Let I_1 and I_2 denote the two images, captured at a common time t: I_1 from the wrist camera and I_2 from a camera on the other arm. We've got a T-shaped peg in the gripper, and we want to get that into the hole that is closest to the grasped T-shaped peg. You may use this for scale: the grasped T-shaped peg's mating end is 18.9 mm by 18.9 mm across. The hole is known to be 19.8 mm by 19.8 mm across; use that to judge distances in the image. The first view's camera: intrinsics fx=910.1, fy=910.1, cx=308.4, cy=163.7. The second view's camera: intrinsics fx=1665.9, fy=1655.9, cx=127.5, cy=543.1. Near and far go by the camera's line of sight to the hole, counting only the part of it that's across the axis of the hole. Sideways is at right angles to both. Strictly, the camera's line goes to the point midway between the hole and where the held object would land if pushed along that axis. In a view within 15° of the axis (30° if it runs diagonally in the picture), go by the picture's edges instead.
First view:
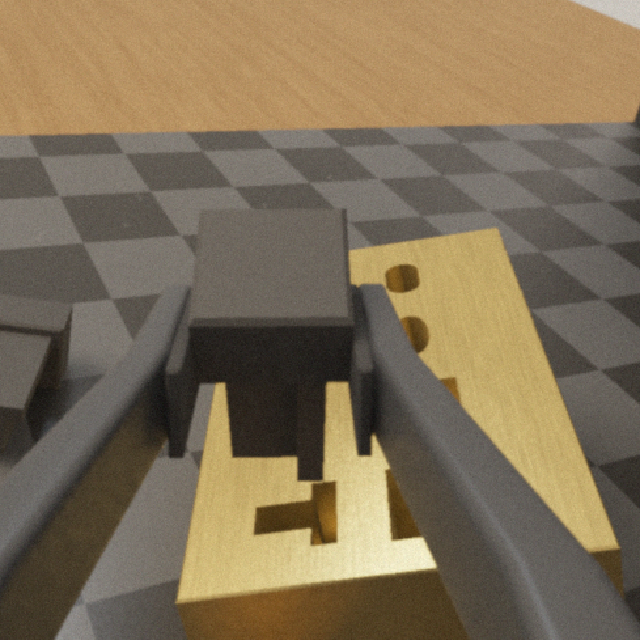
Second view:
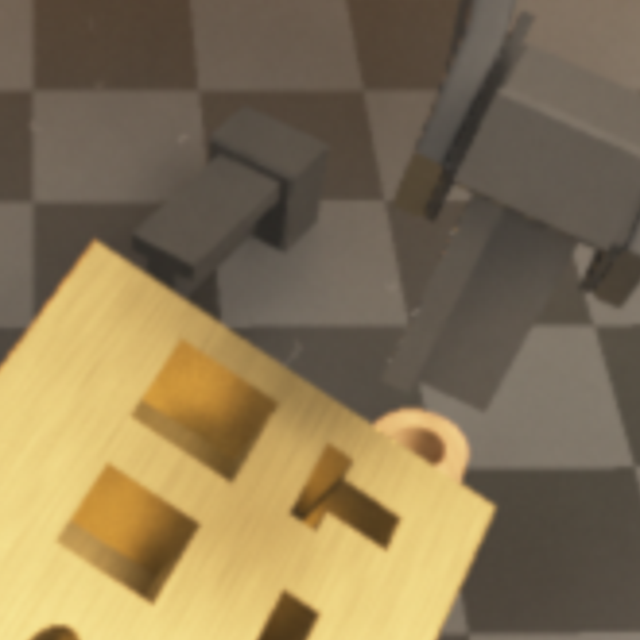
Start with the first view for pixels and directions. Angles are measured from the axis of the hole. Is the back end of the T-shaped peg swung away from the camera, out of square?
No
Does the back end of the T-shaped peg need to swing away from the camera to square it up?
Yes
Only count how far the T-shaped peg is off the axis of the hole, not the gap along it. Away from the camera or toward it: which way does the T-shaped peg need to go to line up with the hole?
away
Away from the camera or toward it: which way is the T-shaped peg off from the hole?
toward
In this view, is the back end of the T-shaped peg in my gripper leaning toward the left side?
No
